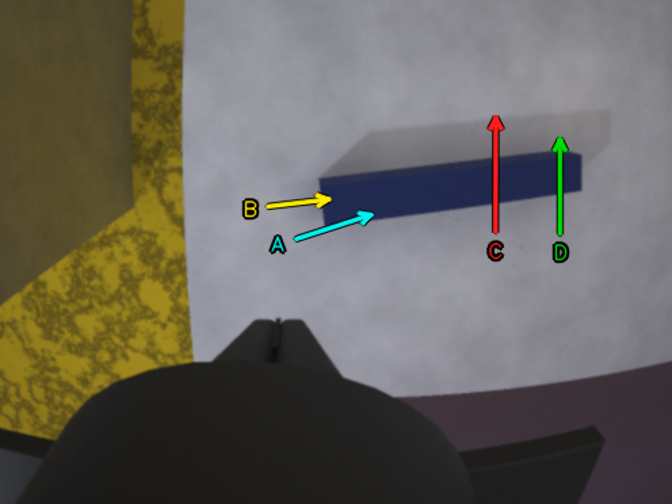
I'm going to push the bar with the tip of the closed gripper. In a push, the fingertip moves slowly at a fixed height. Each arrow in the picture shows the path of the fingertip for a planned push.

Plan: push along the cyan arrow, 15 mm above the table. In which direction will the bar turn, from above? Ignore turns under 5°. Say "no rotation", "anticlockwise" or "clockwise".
no rotation
